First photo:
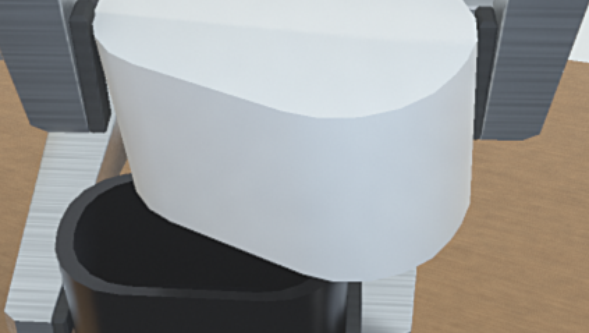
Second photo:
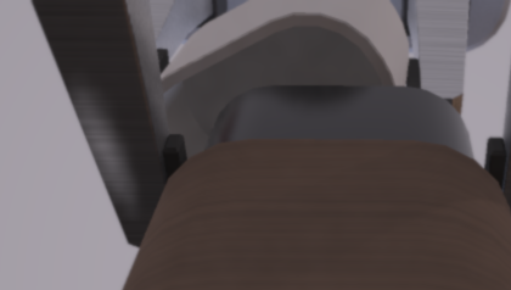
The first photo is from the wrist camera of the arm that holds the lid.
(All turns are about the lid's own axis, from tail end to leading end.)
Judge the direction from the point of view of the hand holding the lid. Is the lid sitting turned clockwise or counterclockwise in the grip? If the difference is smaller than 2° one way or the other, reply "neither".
clockwise
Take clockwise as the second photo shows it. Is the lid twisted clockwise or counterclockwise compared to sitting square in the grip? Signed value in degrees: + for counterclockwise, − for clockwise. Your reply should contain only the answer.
30.1
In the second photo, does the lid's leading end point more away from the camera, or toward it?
toward
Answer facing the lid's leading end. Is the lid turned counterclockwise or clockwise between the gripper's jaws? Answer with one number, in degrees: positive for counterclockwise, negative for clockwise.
30.1
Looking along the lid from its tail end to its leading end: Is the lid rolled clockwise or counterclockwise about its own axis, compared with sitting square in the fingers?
clockwise
